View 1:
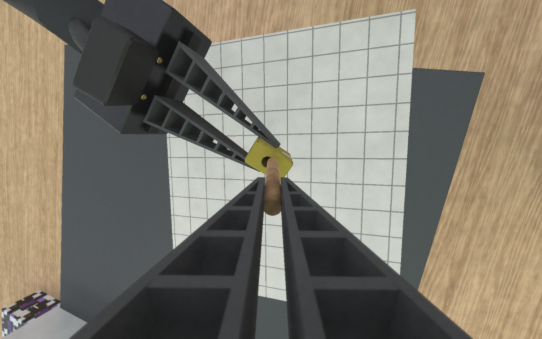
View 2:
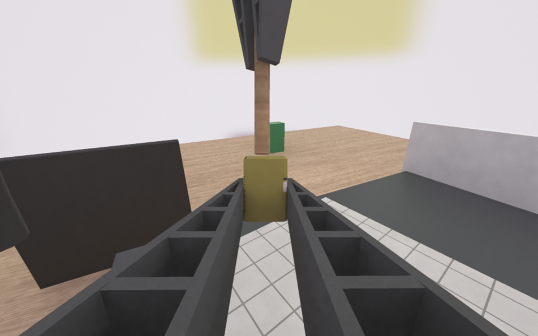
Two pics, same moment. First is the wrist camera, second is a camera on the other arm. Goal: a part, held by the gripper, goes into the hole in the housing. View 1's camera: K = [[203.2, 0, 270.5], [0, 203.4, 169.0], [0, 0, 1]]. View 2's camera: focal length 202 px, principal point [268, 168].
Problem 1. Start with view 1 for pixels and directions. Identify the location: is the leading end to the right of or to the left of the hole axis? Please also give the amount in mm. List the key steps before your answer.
Leading end at [272, 162], hole at [267, 162]
Gap along the axis ≈ 1.6 mm
Pushed straight in, it lands at [272, 162]
Its miss has a component of 5.4 px right
Scale that way ≈ 1.23 px/mm
Offset = 5.4 / 1.23 = 4.4 mm
=> right, 4.4 mm
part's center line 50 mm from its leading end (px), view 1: [272, 187]
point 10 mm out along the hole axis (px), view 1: [267, 165]
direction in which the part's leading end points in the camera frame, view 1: [0.01, -0.31, 0.95]
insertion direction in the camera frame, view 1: [0.01, -0.31, 0.95]
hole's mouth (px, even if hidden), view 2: [266, 156]
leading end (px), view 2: [262, 154]
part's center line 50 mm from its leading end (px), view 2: [262, 66]
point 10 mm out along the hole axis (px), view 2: [266, 139]
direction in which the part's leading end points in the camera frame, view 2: [0.00, 1.00, 0.03]
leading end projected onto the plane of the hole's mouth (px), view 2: [262, 157]
